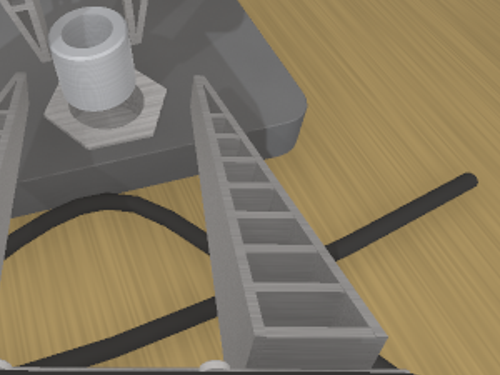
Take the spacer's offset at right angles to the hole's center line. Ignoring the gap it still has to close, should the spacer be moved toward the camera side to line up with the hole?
Yes
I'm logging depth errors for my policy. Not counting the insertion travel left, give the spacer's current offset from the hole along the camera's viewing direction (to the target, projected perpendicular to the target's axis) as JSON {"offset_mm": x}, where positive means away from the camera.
{"offset_mm": 1.6}
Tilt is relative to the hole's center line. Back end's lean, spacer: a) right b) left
b
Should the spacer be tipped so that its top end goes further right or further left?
right
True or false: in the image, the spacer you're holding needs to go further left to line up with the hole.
False
